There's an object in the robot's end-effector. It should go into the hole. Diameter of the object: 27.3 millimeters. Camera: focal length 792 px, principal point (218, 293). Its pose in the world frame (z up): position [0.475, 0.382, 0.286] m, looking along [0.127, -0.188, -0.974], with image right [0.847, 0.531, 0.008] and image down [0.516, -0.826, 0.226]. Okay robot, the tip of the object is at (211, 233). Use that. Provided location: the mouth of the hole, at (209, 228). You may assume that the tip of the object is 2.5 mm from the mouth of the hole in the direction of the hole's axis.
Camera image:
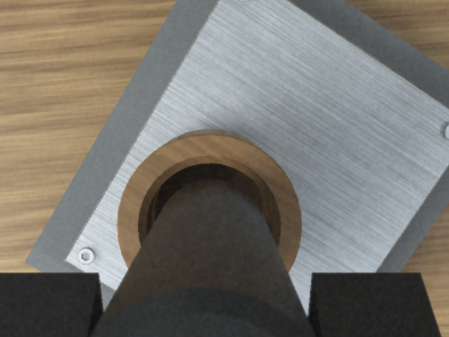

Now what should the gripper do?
It's lined up and straight, so guide it straight in.
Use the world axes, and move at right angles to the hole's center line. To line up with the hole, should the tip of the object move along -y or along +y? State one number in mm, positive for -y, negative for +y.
-0.5
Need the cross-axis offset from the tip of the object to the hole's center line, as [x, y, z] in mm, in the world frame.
[-1.0, 0.5, 0.0]
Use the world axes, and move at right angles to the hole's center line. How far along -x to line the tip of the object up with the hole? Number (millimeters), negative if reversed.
1.0
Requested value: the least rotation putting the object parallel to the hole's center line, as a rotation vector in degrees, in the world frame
[0, 0, 0]
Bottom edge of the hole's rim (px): (209, 290)
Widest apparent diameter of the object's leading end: 93 px
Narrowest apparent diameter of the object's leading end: 91 px
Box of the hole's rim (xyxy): [146, 164, 272, 289]
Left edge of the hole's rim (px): (145, 228)
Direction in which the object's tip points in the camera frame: [0.00, -0.22, 0.97]
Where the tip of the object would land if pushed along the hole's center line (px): (211, 231)
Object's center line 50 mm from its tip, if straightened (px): (211, 273)
